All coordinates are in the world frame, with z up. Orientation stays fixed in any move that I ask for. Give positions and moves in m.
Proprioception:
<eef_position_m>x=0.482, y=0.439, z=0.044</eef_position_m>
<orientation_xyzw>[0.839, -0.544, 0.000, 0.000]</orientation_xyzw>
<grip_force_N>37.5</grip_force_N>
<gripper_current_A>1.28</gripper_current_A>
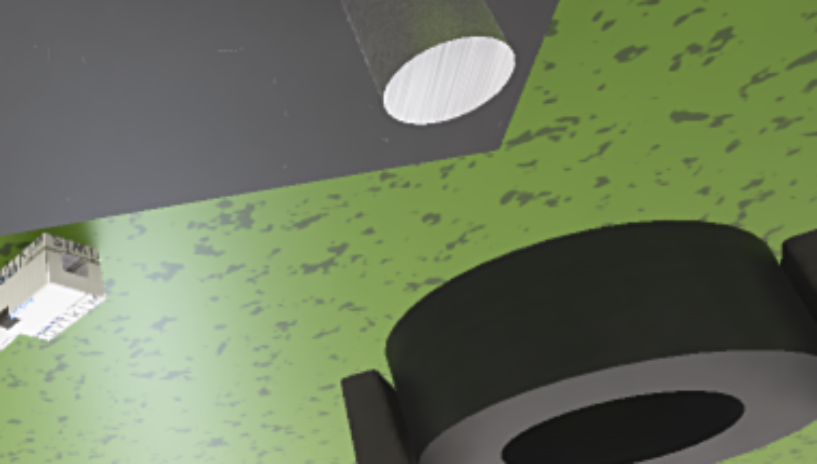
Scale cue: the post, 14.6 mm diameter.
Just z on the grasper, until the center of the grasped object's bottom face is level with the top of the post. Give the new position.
x=0.482, y=0.439, z=0.016
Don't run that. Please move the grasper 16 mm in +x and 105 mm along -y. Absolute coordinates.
x=0.498, y=0.334, z=0.044
